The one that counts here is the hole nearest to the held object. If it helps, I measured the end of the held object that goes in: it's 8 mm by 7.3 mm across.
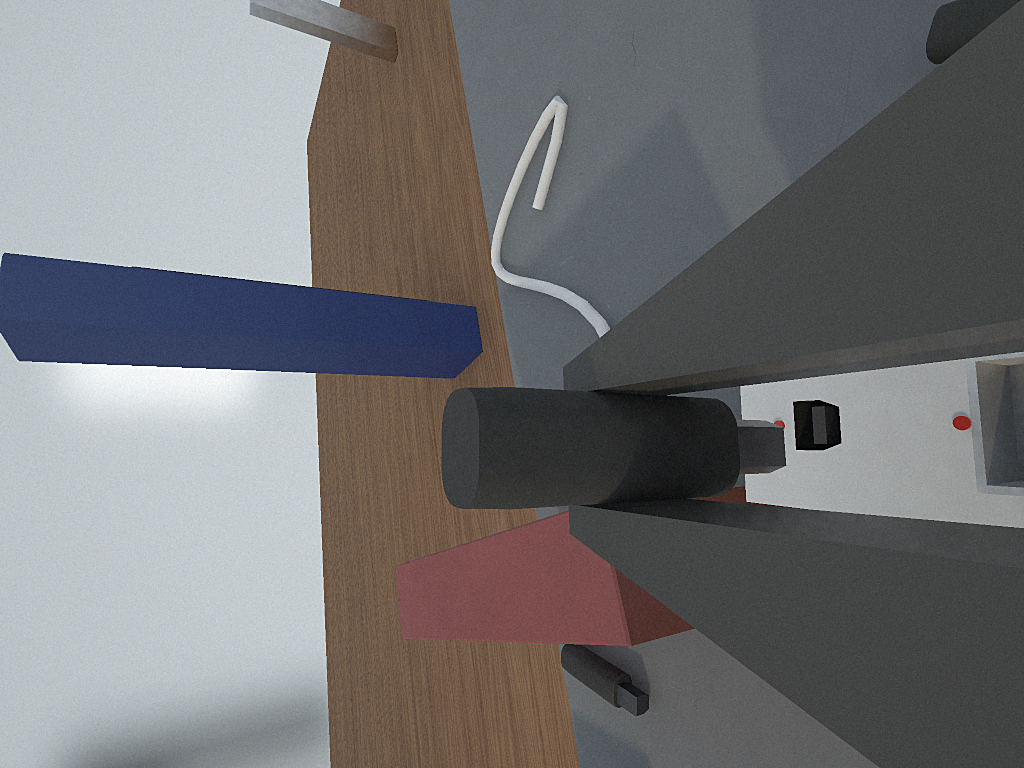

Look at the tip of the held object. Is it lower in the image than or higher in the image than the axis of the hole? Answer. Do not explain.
lower

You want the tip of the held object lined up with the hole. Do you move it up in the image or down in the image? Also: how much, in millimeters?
up, 3.2 mm

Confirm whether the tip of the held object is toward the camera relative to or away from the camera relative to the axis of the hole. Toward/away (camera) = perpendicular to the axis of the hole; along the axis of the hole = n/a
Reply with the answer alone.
toward

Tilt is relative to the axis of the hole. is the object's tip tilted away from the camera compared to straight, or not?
no

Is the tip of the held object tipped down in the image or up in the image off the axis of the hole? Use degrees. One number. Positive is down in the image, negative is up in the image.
1

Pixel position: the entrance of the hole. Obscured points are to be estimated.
(816, 425)

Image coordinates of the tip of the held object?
(764, 446)

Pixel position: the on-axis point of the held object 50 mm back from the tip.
(463, 447)

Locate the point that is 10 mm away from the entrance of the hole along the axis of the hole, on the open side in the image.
(780, 425)

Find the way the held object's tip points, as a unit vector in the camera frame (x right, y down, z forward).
[0.89, 0.05, 0.46]

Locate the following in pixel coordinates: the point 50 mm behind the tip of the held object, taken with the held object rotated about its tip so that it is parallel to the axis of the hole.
(470, 458)

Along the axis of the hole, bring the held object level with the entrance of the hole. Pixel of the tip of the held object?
(824, 444)
